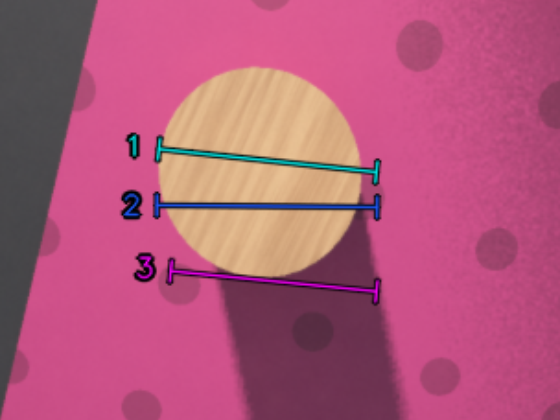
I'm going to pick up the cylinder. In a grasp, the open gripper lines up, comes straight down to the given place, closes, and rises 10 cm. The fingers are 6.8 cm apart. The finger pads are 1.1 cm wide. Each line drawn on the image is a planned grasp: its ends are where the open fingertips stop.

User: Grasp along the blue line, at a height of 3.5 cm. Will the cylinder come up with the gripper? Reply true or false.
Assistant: true
